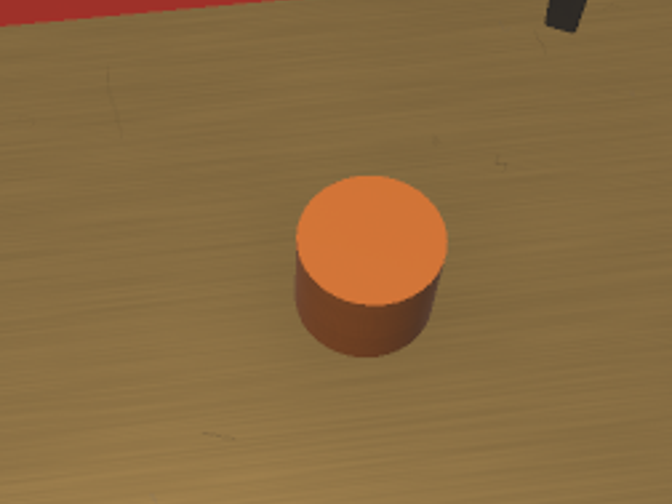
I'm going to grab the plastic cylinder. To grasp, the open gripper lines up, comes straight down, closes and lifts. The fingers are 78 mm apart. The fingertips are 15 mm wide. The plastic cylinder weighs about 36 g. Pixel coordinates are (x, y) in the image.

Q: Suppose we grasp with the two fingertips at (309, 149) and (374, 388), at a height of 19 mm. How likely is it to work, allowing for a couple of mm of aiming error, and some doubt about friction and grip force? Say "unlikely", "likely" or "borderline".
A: likely
